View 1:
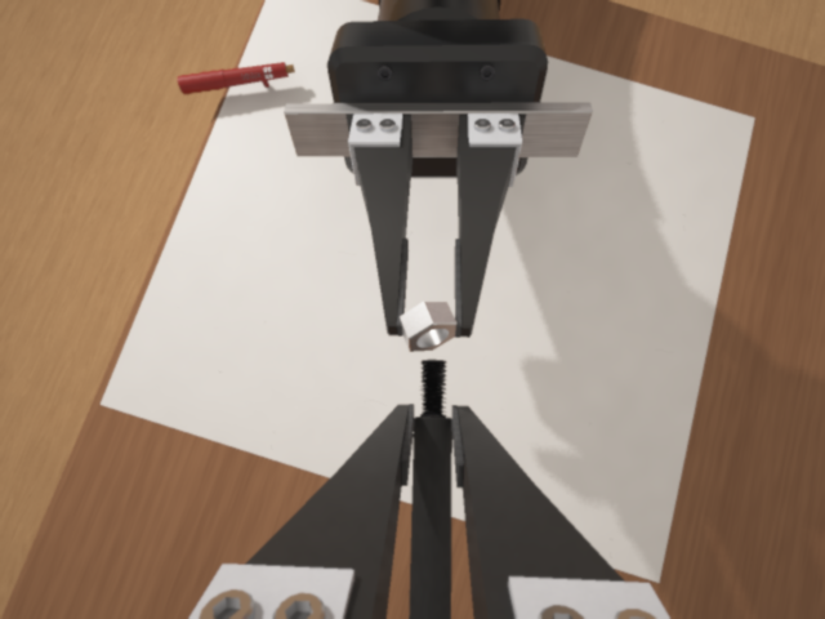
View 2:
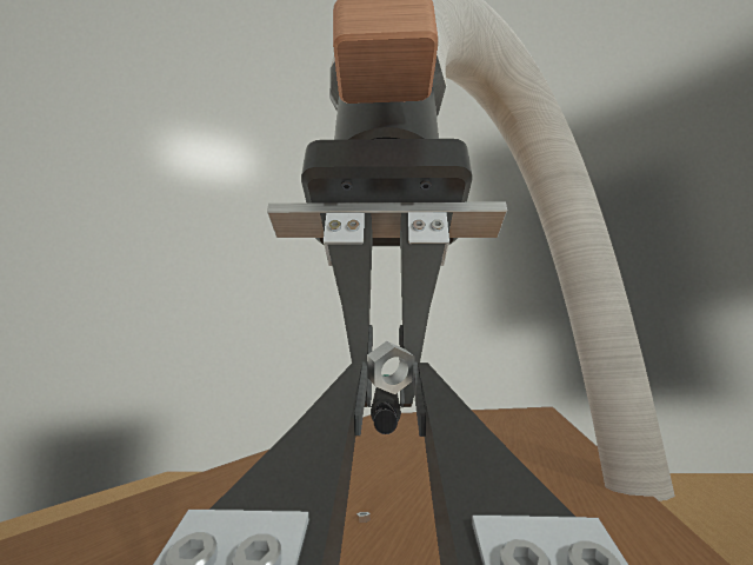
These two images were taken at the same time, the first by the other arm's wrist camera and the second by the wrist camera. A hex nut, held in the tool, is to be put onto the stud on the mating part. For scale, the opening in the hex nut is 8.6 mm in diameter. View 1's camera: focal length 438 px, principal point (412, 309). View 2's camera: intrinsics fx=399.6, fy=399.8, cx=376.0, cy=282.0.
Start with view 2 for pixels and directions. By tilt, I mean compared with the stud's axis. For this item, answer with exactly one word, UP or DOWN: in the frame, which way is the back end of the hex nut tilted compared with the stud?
DOWN
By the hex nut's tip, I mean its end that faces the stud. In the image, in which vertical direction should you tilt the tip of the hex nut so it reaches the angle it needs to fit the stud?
Down
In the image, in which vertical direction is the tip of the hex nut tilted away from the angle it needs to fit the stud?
Up
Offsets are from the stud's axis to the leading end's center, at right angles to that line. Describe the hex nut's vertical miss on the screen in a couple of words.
Too far up
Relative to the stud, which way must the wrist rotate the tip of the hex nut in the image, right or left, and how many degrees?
Right, 21.4 degrees
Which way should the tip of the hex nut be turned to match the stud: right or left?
Right
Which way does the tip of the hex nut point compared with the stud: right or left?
Left
